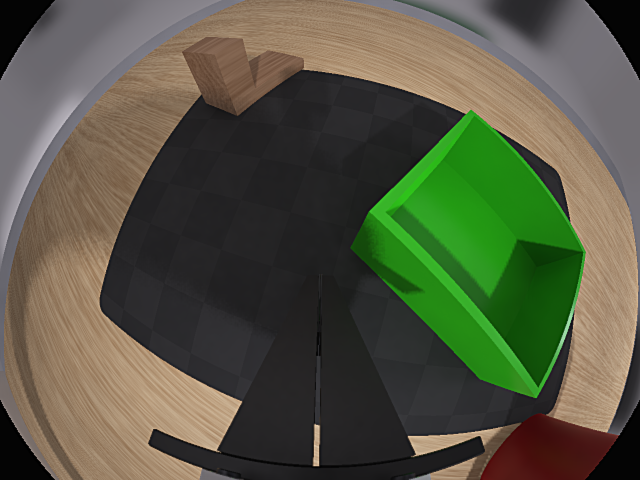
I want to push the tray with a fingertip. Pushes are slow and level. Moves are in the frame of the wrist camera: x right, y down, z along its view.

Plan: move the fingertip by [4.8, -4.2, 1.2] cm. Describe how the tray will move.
It slides, and turns clockwise by about 25° (seen from above).

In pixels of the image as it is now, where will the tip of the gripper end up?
[406, 204]

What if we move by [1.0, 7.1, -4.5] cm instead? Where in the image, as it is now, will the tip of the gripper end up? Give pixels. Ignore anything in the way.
[344, 462]

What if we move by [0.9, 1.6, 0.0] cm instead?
[339, 318]

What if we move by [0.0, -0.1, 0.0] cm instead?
[320, 285]

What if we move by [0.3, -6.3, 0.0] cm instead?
[327, 156]

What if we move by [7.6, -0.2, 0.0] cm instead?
[458, 277]
